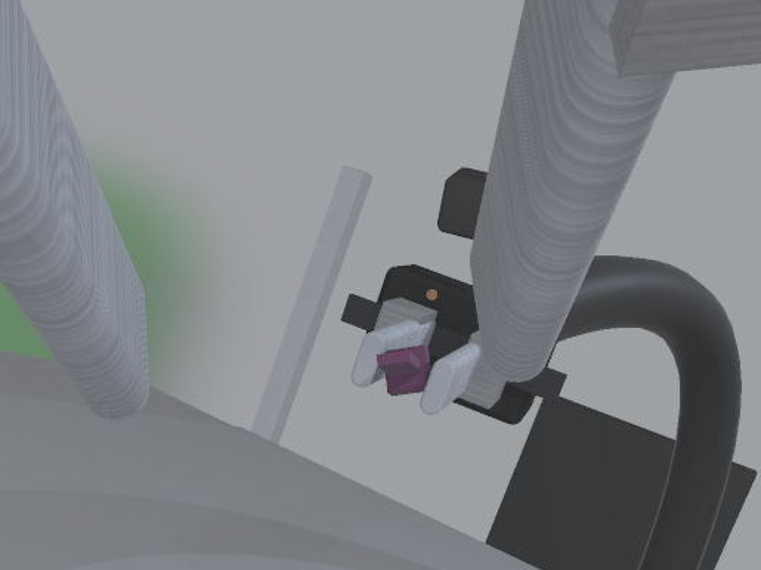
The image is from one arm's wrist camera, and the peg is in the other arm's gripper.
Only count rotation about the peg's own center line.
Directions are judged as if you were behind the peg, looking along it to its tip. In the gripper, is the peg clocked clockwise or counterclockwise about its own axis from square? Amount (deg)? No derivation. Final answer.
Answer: 29° clockwise

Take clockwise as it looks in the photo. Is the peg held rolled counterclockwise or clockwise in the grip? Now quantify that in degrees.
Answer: 29° counterclockwise

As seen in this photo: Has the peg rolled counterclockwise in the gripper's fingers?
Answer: yes

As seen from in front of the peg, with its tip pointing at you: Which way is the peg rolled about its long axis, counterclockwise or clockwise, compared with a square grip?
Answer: counterclockwise
